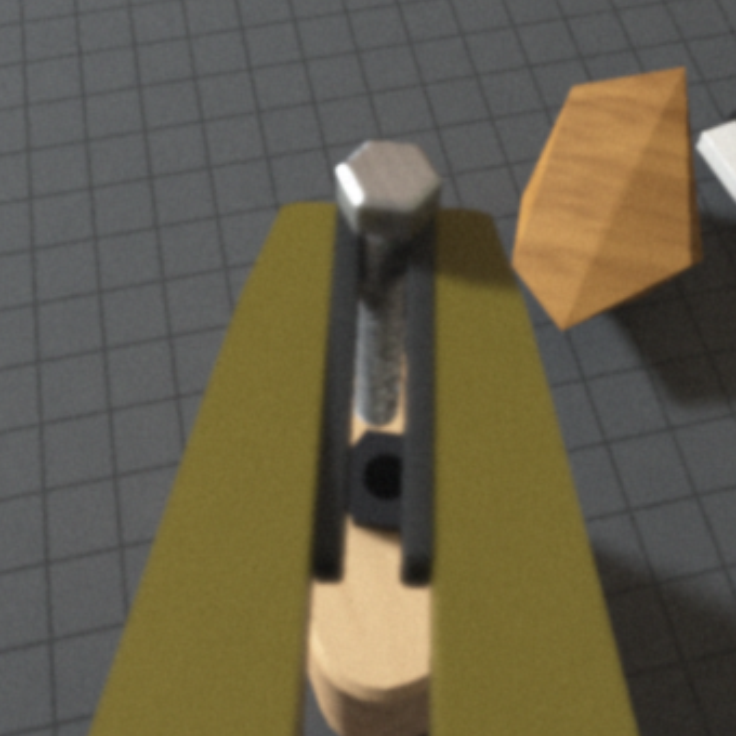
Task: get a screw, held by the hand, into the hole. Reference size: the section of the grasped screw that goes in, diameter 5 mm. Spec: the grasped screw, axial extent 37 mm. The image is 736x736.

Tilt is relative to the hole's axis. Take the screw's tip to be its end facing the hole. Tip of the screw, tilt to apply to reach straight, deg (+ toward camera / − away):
-10.5°
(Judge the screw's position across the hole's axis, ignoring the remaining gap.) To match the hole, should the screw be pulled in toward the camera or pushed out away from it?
Pulled in
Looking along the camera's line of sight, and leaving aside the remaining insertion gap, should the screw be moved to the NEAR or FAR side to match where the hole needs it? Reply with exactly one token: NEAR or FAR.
NEAR
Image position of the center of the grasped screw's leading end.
[377, 408]
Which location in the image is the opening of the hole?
[386, 476]
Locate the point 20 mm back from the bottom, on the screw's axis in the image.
[383, 294]
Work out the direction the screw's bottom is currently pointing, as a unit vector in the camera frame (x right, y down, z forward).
[-0.02, 0.71, 0.70]
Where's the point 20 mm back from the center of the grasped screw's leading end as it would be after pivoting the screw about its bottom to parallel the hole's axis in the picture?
[380, 327]
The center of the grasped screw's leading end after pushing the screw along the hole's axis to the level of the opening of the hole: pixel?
[376, 426]
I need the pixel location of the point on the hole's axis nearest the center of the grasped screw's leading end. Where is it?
[387, 460]
